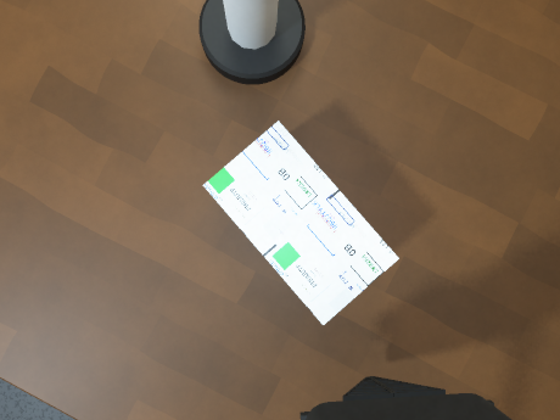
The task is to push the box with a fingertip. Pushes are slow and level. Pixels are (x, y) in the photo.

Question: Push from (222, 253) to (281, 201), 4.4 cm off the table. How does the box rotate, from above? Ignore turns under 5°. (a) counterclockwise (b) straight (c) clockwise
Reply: c
